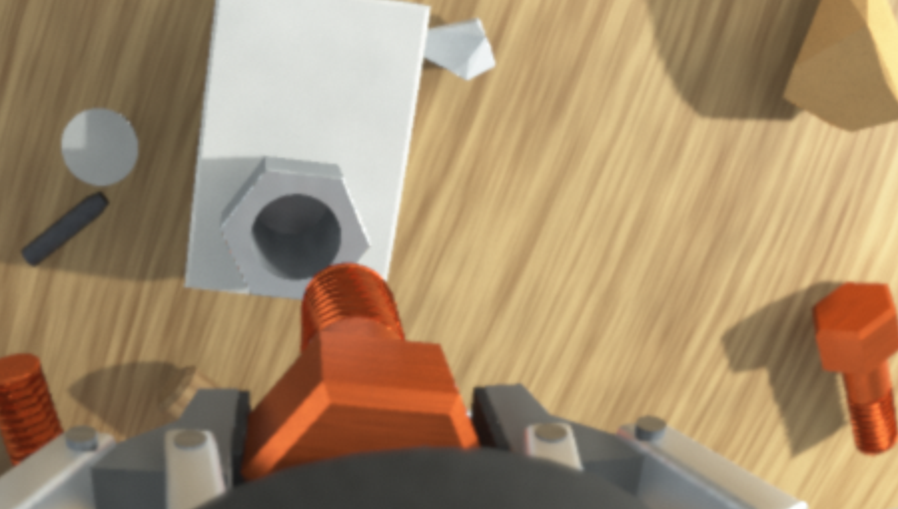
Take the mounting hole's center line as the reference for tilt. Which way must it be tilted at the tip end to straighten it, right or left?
left

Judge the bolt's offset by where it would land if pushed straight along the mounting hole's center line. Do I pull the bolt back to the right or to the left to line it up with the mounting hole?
left

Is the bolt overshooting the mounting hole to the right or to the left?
right

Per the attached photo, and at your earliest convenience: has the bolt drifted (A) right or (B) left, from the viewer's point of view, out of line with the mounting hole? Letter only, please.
A

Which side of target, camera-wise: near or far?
Far.

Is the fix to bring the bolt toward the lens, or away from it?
Toward the lens, 9.3 mm.

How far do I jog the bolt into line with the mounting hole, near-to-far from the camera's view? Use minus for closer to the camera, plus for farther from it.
-9.3 mm
